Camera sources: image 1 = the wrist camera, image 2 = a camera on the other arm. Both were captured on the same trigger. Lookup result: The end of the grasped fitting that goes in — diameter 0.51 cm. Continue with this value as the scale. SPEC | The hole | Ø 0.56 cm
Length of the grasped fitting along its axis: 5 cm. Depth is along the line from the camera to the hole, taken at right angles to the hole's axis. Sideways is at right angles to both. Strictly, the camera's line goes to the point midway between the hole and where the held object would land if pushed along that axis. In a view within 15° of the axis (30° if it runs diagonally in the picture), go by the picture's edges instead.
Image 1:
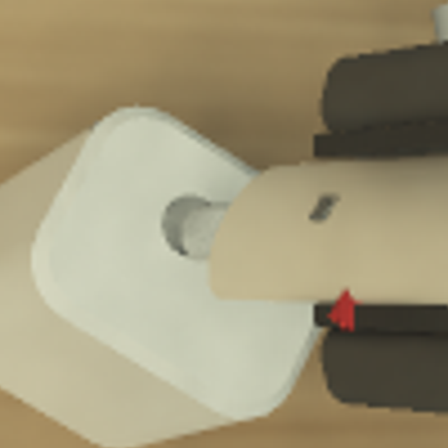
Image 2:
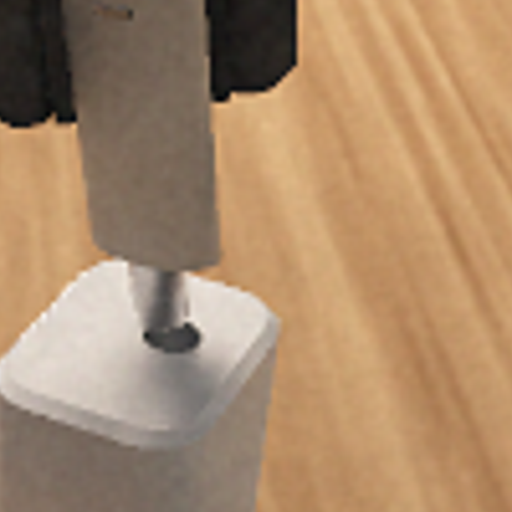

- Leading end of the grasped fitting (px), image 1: [206, 234]
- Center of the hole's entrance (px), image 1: [191, 226]
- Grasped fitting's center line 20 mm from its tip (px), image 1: [326, 230]
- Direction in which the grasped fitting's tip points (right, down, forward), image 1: [-0.44, 0.00, 0.90]
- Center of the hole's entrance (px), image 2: [172, 335]
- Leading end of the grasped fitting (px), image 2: [162, 314]
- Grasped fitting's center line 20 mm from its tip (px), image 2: [144, 137]
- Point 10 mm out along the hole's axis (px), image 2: [180, 245]
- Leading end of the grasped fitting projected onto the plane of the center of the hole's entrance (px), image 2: [160, 337]
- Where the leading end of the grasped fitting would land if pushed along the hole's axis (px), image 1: [194, 239]
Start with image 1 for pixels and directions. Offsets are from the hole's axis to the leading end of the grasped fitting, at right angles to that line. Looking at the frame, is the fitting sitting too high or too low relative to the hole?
Too low
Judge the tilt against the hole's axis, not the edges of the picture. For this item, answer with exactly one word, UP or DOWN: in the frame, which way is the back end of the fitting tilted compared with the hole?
DOWN
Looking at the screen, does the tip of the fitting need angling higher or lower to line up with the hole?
Lower
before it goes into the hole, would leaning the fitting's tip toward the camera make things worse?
yes
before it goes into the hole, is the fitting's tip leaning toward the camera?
yes
